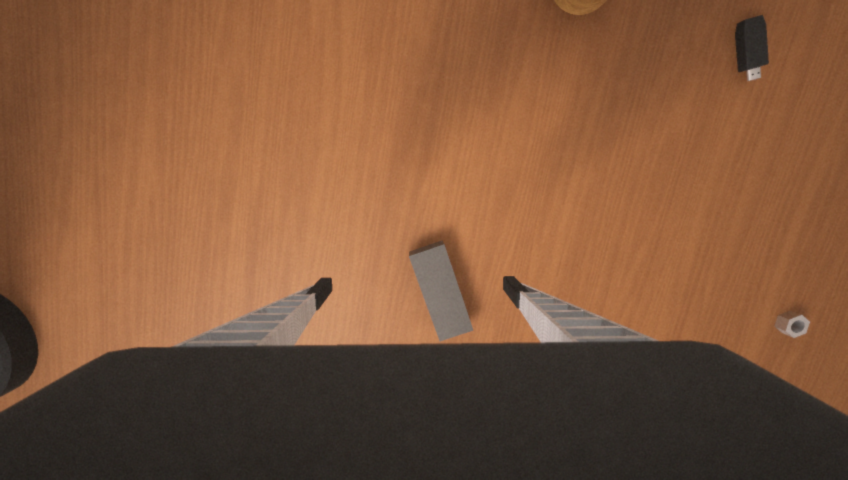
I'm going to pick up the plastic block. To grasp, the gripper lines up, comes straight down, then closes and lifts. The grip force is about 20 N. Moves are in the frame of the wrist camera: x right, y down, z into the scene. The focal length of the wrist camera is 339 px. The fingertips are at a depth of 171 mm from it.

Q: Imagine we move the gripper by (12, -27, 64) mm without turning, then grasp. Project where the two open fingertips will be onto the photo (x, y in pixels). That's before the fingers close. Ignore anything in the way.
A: (374, 232) and (498, 232)

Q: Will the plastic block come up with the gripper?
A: No.
